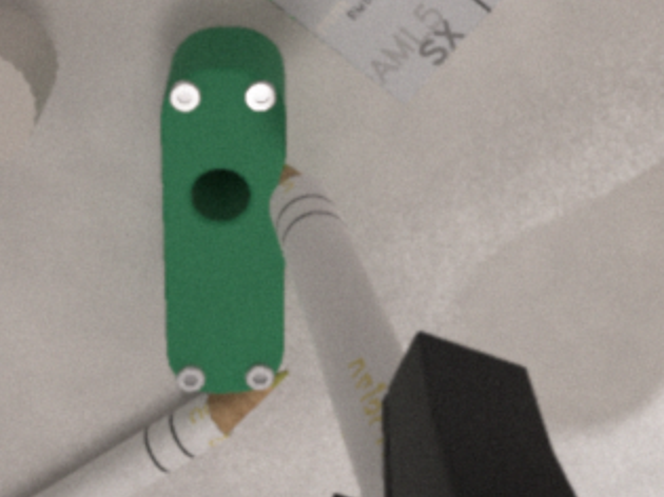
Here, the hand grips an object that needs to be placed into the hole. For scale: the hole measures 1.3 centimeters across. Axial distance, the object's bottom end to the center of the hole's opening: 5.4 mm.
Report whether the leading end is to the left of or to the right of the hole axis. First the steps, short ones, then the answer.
Leading end at [285, 166], hole at [220, 197]
Gap along the axis ≈ 5.4 mm
Pushed straight in, it lands at [285, 155]
Its miss has a component of 63.8 px right
Scale that way ≈ 4.65 px/mm
Offset = 63.8 / 4.65 = 13.7 mm
=> Right

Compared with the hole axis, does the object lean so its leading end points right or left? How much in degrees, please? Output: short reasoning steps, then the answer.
Leading end at [285, 166]
50 mm back along its center line: [327, 271]
If it were straight, that would be at [289, 297]
The difference has a component of 36.5 px right
At about 5.88 px/mm, that's 36.5 / 5.88 = 6.2 mm
Its back end leans asin(6.2 / 50) = 7° that way, so its leading end points left
=> 7° left

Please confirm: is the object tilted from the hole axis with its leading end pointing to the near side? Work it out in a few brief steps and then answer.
Leading end at [285, 166]
50 mm back along its center line: [327, 271]
If it were straight, that would be at [289, 297]
The difference has a component of 24.6 px to the near side
At about 5.15 px/mm, that's 24.6 / 5.15 = 4.8 mm
Its back end leans asin(4.8 / 50) = 6° that way, so its leading end points to the far side
=> No

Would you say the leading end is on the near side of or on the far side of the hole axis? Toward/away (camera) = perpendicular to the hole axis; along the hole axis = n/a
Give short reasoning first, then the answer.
Leading end at [285, 166], hole at [220, 197]
Gap along the axis ≈ 5.4 mm
Pushed straight in, it lands at [285, 155]
Its miss has a component of 42.7 px to the near side
Scale that way ≈ 4.19 px/mm
Offset = 42.7 / 4.19 = 10.2 mm
=> Near side

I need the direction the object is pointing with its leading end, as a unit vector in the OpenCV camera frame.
[-0.20, -0.22, 0.95]

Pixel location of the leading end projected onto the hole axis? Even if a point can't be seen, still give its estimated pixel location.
[219, 208]
